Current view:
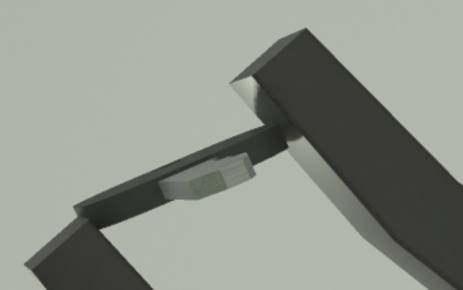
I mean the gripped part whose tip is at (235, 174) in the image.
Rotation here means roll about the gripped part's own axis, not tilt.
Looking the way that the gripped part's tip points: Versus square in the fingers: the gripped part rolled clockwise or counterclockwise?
Counterclockwise
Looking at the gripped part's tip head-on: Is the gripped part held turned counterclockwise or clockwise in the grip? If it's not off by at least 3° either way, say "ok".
Clockwise
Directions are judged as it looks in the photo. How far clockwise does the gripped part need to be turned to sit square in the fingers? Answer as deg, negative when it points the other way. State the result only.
-18.2
